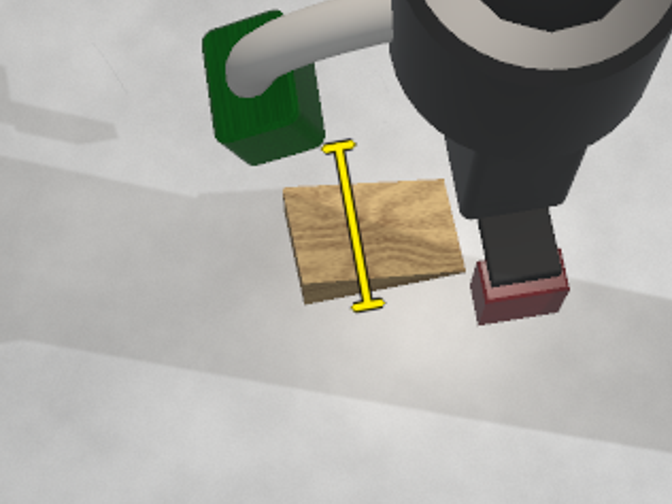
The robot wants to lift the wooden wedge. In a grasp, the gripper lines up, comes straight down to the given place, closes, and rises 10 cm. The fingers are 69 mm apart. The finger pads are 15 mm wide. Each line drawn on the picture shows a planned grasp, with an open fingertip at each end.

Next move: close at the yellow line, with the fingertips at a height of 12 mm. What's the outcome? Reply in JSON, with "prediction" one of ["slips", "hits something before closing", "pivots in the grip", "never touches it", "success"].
{"prediction": "success"}
